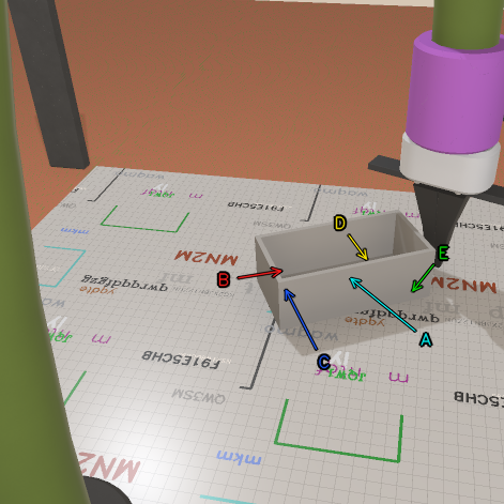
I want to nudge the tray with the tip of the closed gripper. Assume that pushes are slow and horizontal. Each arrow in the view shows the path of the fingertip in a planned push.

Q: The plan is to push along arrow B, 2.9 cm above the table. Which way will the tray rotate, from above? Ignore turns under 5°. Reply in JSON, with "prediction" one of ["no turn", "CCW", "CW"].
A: {"prediction": "no turn"}
